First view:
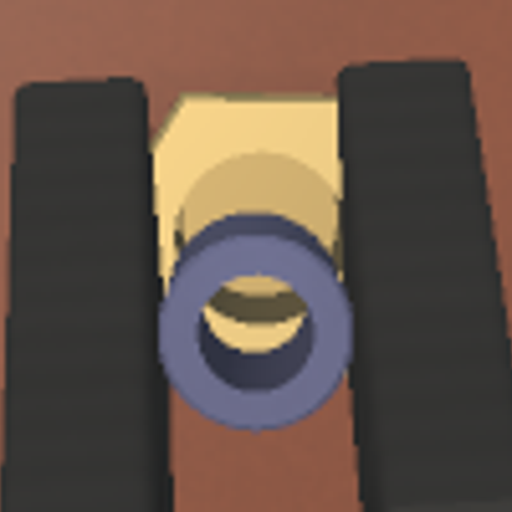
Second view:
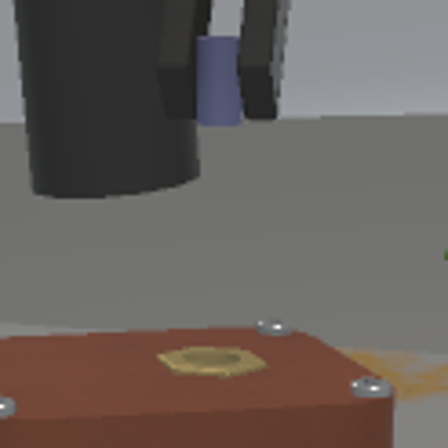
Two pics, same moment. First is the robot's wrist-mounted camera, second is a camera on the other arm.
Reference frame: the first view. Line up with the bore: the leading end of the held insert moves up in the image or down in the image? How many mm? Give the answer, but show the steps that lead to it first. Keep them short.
Leading end at (254, 299), bore at (261, 238)
Gap along the axis ≈ 39.9 mm
Pushed straight in, it lands at (251, 232)
Its miss has a component of 6.1 px up in the image
Scale that way ≈ 17.89 px/mm
Offset = 6.1 / 17.89 = 0.3 mm
Answer: 0.3 mm down
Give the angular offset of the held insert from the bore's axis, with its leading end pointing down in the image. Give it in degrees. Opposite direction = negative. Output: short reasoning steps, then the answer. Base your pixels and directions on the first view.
Leading end at (254, 299)
10 mm back along its center line: (255, 322)
If it were straight, that would be at (255, 322)
The difference has a component of 0.4 px up in the image
At about 25.24 px/mm, that's 0.4 / 25.24 = 0.0 mm
Its rear end leans asin(0.0 / 10) = 0° that way
Answer: 0
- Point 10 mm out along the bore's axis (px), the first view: (262, 252)
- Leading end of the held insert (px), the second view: (219, 123)
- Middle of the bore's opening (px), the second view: (211, 357)
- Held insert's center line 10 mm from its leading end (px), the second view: (220, 63)
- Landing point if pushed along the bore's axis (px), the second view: (214, 358)
